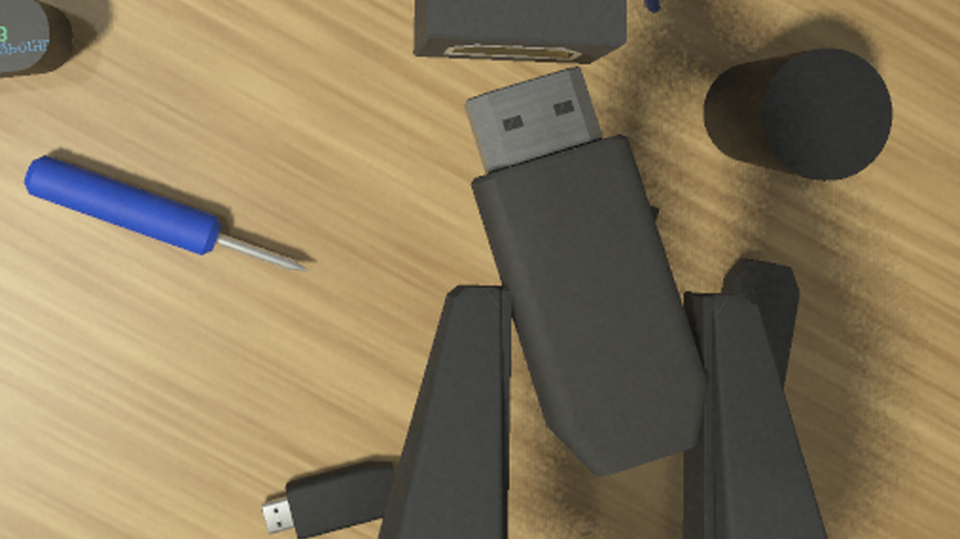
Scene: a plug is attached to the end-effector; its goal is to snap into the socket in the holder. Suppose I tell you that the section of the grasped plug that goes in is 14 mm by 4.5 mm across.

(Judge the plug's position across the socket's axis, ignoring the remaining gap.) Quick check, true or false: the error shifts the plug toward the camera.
True
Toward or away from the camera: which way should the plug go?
Away from the camera
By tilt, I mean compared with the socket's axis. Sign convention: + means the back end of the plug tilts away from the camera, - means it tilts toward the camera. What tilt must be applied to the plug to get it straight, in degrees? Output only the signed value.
-5
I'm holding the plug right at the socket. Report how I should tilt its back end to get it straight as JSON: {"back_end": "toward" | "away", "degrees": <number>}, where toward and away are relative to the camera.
{"back_end": "toward", "degrees": 5}
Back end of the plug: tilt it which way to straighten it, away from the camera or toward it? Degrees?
Toward the camera, 5°
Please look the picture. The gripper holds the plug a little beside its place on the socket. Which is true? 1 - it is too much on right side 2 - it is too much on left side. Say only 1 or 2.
1
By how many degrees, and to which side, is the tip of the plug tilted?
18° to the left
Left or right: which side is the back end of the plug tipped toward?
Right
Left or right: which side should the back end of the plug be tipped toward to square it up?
Left
